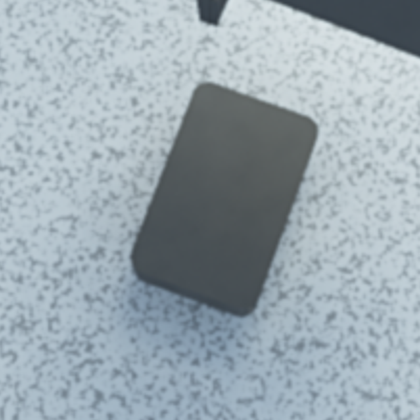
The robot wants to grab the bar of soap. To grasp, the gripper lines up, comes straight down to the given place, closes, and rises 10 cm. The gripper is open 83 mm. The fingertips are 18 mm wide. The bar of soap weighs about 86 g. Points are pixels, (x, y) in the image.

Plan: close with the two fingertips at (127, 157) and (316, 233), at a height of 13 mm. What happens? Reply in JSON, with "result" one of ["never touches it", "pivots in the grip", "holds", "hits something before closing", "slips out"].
{"result": "holds"}
